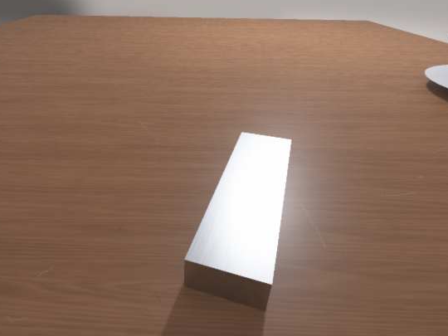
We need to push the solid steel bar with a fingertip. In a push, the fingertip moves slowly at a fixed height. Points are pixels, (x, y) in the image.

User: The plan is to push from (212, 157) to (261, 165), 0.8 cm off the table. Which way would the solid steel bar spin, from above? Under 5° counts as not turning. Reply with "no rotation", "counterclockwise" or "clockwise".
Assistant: clockwise
